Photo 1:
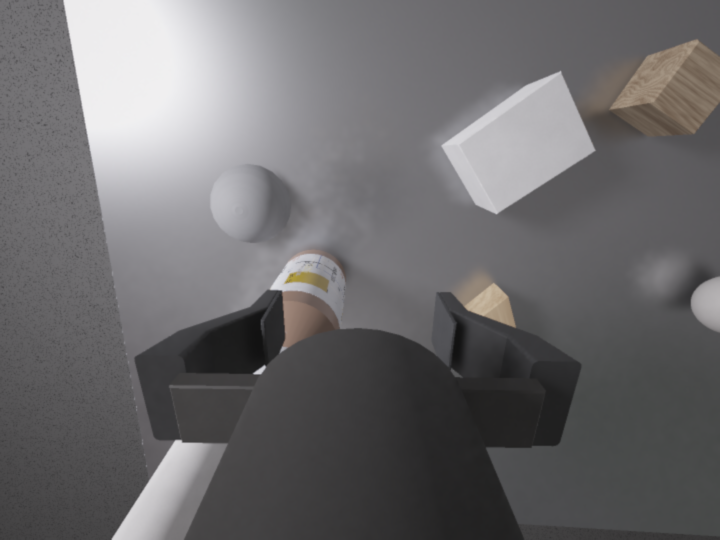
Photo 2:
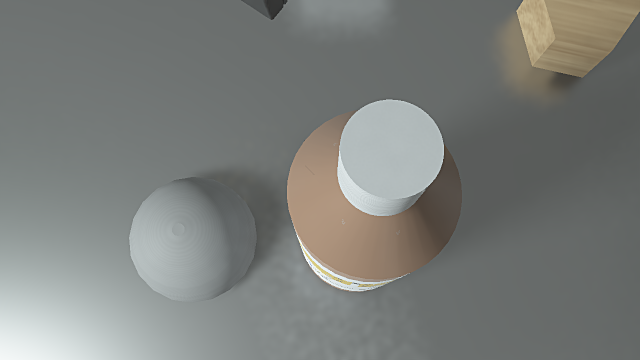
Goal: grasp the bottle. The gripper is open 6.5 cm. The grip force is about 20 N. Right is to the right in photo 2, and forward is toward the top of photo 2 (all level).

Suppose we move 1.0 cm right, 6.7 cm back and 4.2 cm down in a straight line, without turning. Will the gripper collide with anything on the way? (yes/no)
no
